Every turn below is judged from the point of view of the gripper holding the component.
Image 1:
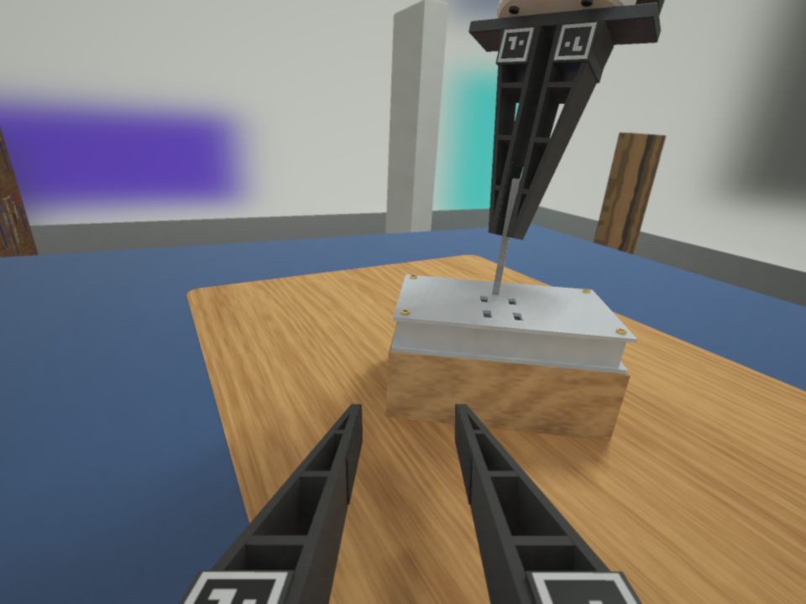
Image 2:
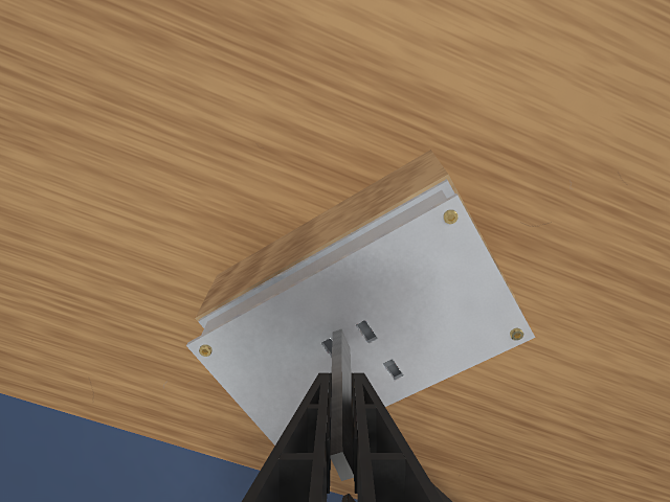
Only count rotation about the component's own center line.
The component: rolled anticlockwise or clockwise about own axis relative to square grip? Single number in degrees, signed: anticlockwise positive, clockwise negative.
+21
